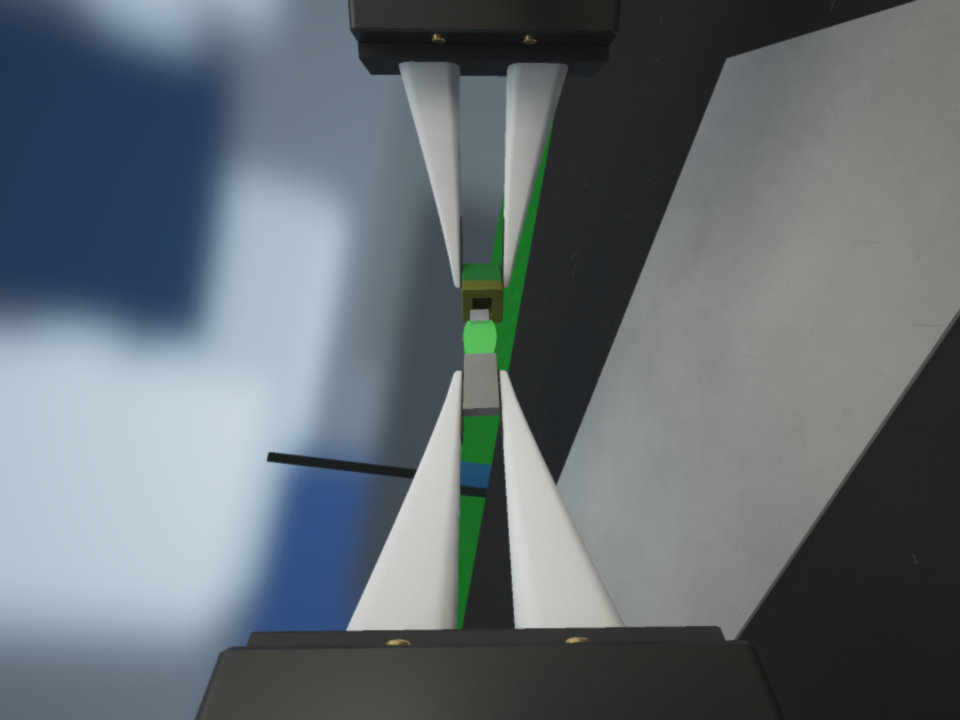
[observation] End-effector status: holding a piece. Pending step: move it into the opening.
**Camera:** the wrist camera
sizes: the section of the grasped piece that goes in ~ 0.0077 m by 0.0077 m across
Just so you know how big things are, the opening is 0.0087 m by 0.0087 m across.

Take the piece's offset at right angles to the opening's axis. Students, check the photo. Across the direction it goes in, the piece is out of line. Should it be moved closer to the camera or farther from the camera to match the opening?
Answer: Farther

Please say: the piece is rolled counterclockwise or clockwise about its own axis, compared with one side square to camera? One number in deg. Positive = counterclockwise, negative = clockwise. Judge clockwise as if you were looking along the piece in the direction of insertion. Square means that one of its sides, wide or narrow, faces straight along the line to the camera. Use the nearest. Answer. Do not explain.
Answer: 1

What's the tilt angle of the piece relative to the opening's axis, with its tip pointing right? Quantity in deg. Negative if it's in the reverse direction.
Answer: 0
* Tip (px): (479,315)
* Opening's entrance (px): (482,306)
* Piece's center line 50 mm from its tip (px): (481,398)
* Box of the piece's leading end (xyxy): [471, 309, 487, 321]
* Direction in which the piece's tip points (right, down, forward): [-0.01, -0.65, 0.76]
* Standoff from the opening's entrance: 8.1 mm
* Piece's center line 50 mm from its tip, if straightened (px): (481,398)
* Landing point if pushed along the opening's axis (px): (479,305)
